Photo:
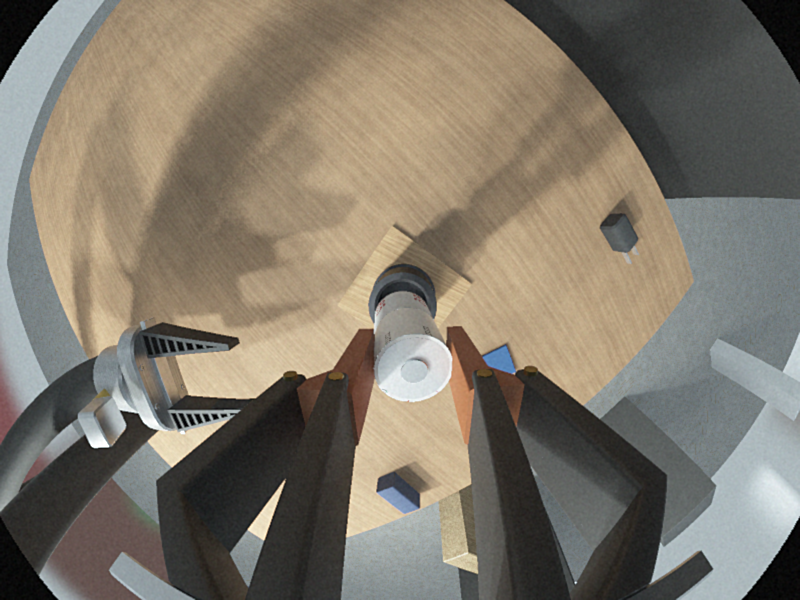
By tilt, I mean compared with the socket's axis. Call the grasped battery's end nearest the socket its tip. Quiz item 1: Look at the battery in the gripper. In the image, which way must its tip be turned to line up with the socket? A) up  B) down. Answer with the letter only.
B
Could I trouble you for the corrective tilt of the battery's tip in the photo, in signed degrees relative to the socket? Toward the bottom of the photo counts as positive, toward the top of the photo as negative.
+4°
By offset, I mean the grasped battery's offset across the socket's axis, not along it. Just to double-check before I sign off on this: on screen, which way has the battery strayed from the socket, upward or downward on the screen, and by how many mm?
Downward, 1.1 mm
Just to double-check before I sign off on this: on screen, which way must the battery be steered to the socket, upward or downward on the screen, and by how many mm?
Upward, 1.1 mm
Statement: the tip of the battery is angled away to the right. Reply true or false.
false
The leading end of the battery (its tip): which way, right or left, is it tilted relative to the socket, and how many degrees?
Left, 6°
